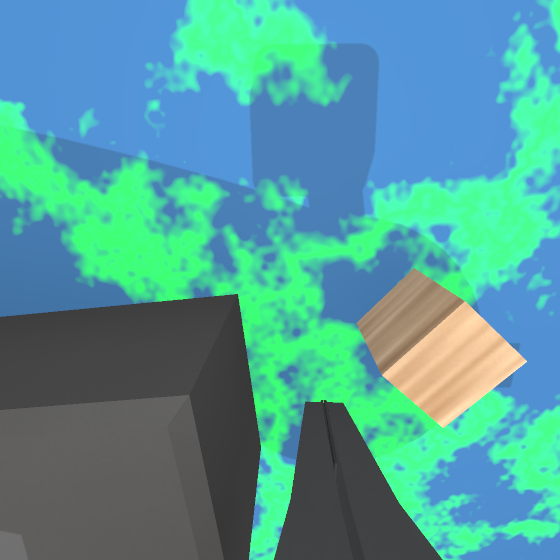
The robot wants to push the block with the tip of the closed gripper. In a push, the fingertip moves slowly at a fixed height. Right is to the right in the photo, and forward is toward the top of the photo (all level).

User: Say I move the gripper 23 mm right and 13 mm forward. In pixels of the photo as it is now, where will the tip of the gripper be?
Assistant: [413, 377]

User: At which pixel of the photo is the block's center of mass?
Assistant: [427, 339]

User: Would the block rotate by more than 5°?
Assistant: Yes.

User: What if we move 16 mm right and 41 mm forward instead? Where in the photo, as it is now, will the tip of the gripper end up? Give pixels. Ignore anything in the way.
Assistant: [395, 272]

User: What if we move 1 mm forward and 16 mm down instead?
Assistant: [318, 379]

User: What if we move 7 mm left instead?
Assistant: [298, 416]

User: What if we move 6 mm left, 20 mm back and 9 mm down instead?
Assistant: [297, 451]
